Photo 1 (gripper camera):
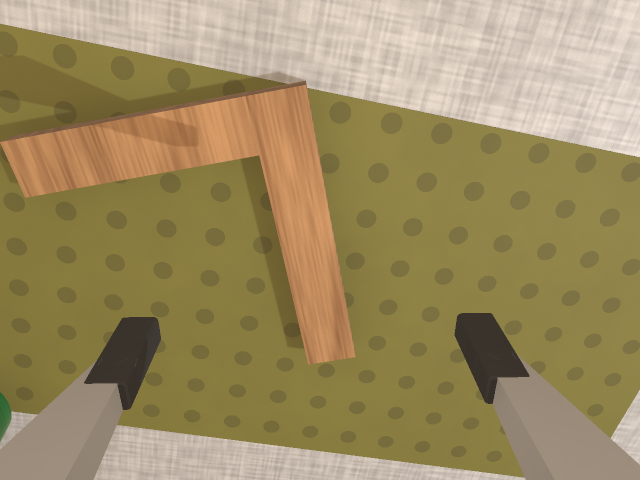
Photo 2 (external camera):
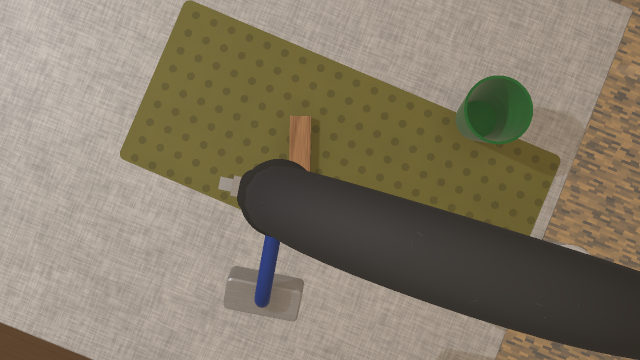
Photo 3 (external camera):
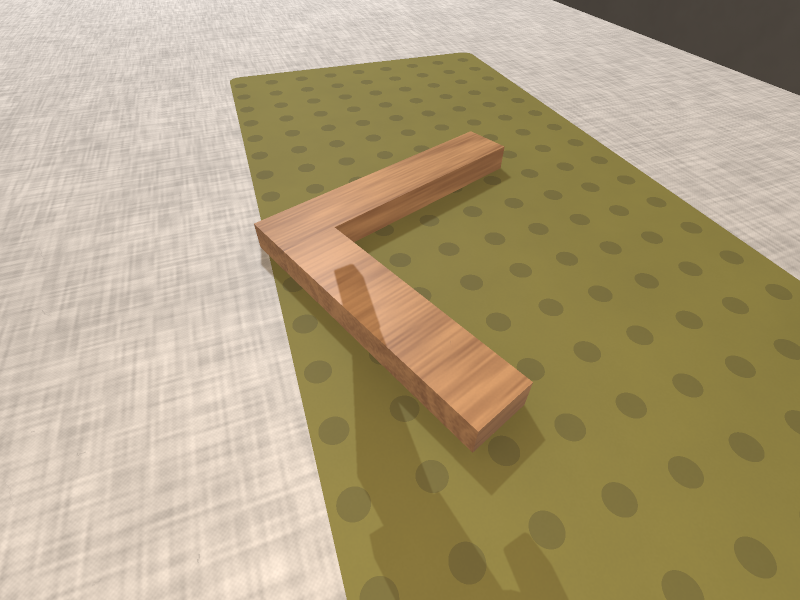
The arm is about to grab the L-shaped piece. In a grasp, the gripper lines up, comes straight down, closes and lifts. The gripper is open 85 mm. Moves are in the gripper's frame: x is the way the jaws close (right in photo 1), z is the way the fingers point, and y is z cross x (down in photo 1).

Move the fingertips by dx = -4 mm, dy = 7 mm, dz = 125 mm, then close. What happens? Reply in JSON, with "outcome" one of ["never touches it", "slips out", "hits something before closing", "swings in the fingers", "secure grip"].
{"outcome": "secure grip"}
